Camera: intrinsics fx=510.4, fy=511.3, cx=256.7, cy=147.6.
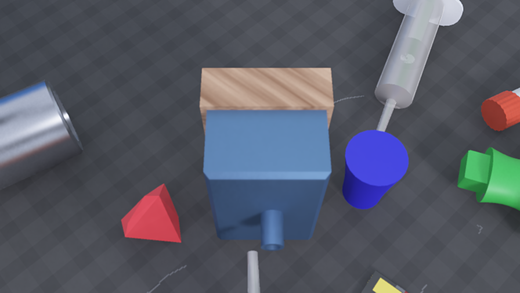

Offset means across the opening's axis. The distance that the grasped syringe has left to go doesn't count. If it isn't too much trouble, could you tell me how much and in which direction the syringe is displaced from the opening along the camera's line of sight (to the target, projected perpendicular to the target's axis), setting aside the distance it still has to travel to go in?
4.9 mm away from the camera
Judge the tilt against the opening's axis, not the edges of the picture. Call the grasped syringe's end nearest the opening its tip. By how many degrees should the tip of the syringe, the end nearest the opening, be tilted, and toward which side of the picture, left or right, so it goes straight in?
2° to the right
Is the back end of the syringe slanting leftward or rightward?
It slants rightward.
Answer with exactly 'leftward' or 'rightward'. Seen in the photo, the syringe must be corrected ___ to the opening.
rightward
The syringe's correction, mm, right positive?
6.8 mm
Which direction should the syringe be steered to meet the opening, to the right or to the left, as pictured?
It should be steered to the right.
